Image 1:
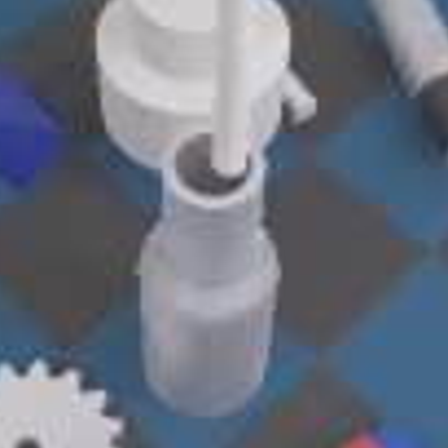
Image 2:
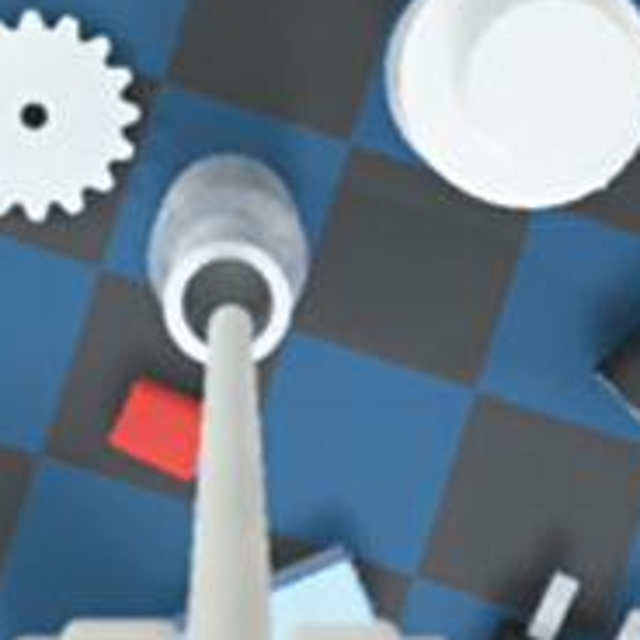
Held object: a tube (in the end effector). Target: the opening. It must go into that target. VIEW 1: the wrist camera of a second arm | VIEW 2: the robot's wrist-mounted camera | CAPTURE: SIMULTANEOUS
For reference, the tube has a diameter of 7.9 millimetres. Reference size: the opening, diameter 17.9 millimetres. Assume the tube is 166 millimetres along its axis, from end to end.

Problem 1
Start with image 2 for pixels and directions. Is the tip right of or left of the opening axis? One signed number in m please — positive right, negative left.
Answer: 0.001
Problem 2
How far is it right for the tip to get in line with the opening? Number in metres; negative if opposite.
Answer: -0.001
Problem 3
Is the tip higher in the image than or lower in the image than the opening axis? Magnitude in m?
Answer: 0.004 m lower
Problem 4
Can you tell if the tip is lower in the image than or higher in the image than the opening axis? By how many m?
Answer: 0.004 m lower
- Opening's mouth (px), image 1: [213, 164]
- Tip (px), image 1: [229, 161]
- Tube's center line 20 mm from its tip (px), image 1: [232, 106]
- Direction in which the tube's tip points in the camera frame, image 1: [-0.02, 0.62, 0.78]
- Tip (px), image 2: [230, 326]
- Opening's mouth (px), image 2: [227, 304]
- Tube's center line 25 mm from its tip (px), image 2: [230, 362]
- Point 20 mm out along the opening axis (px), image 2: [226, 330]
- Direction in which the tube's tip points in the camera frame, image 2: [0.00, 0.00, 1.00]
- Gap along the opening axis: 0.002 m
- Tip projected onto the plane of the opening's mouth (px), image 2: [230, 322]
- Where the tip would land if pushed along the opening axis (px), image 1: [228, 168]
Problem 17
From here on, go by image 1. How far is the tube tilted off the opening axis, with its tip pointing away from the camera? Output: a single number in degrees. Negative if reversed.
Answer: 0
